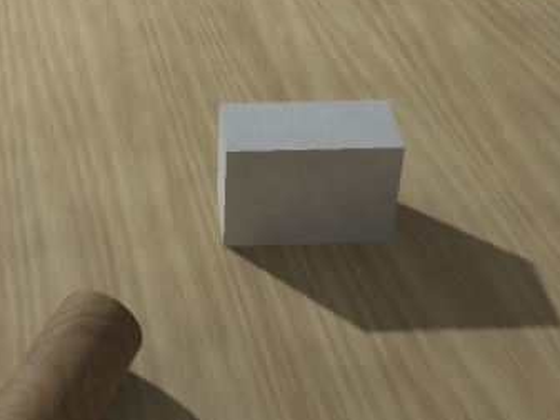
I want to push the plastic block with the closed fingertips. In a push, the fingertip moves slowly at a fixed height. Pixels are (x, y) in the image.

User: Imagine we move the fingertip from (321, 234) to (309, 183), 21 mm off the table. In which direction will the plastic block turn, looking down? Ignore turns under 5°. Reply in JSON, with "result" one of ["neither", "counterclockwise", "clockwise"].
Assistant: {"result": "neither"}
